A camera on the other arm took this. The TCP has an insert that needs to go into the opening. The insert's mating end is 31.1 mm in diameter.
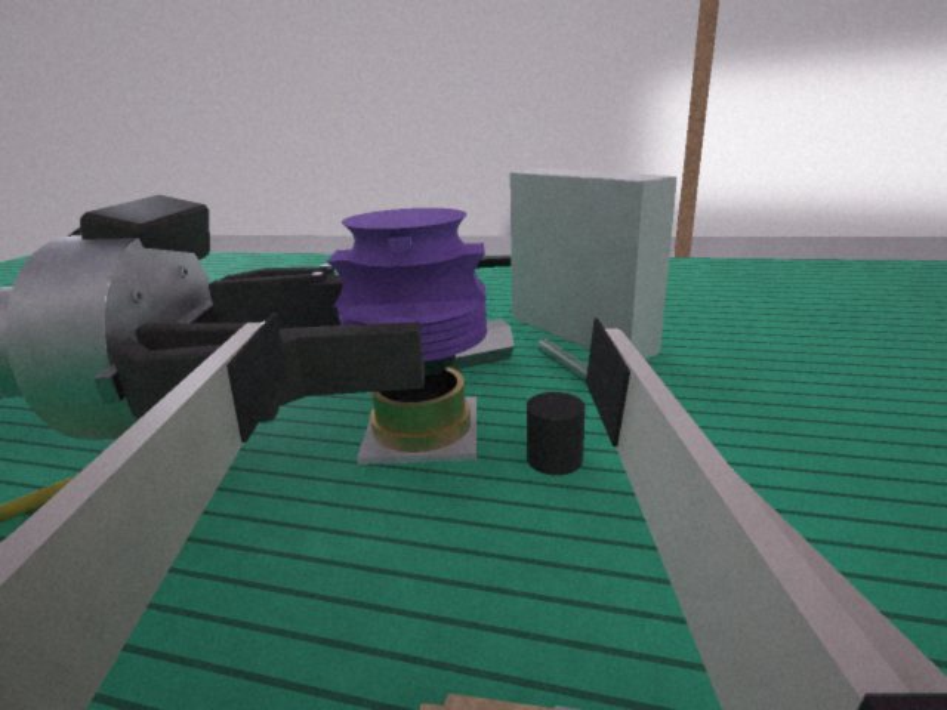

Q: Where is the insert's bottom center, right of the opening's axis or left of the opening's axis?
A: right
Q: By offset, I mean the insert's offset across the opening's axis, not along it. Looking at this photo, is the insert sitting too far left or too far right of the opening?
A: It's sitting too far right.
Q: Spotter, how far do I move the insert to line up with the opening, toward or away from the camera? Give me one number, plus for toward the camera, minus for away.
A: -2.3 mm
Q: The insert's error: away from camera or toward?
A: Toward the camera.
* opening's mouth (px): (417, 383)
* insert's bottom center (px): (418, 361)
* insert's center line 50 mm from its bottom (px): (407, 240)
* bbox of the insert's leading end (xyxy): [382, 347, 453, 376]
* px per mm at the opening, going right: 2.4
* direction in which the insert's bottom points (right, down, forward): [0.05, 0.92, 0.40]
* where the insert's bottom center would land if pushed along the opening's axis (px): (420, 385)
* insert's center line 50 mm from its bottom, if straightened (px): (407, 240)
